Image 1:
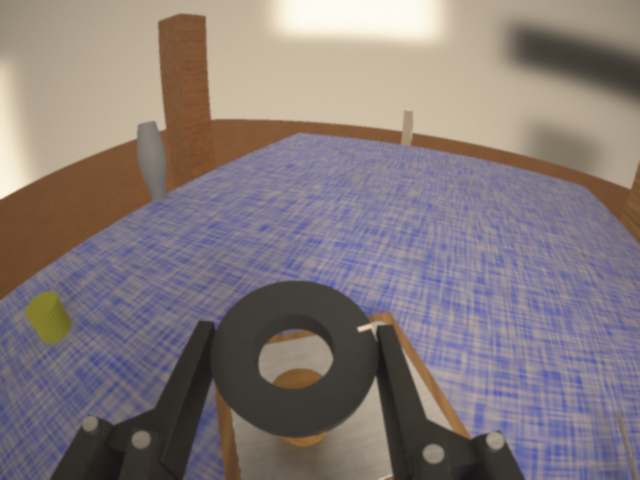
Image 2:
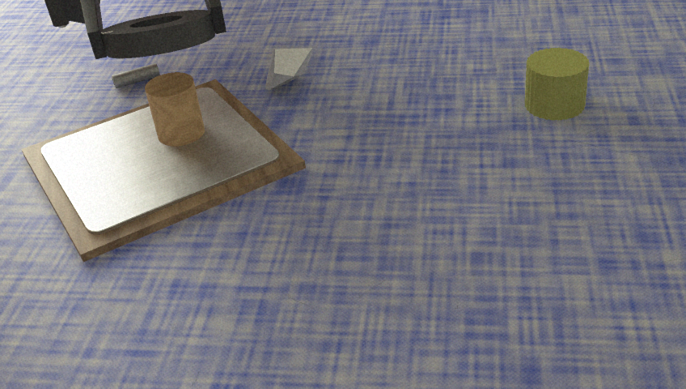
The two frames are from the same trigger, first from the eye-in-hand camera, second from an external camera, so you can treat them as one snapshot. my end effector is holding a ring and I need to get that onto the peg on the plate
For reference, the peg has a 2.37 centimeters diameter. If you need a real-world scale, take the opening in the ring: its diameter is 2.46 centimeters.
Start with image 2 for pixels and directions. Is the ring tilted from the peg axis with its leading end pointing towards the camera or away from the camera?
towards

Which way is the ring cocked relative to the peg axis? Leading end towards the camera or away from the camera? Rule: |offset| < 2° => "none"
towards

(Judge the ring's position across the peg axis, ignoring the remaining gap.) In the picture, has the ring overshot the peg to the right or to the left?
It has overshot to the right.

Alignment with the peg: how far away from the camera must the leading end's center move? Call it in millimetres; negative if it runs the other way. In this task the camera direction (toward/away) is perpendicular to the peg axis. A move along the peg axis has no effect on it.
-0.1
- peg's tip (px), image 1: [300, 392]
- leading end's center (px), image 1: [295, 362]
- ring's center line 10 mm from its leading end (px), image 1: [293, 350]
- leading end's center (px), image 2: [161, 45]
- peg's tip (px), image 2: [169, 84]
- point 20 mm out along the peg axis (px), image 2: [160, 46]
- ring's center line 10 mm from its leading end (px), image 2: [156, 23]
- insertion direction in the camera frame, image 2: [0.09, 0.80, 0.60]
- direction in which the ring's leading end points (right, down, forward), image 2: [0.15, 0.92, 0.36]
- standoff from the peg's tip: 20.7 mm
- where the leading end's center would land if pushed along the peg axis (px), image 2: [171, 83]
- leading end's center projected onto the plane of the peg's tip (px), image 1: [298, 393]
